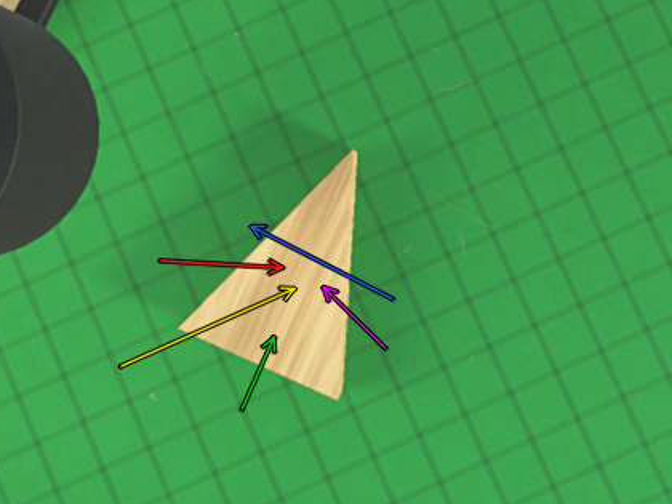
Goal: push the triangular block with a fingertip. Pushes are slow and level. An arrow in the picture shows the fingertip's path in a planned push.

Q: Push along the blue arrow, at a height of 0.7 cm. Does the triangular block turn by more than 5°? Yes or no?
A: Yes

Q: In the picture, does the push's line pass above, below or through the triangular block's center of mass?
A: Above it

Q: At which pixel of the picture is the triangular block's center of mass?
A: (293, 289)

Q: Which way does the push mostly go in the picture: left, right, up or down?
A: left

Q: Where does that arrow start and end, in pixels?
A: From (392, 298) to (251, 226)
